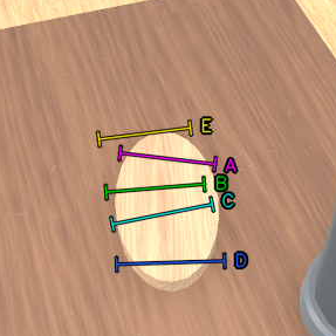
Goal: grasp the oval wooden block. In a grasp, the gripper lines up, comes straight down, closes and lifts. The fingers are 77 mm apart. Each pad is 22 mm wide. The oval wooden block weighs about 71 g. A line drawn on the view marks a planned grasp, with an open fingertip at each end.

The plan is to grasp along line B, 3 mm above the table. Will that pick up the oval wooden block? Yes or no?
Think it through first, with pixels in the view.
Open fingertips: [106, 192] and [204, 184]
Way in: a finger hits the oval wooden block at [206, 186].
Answer: No
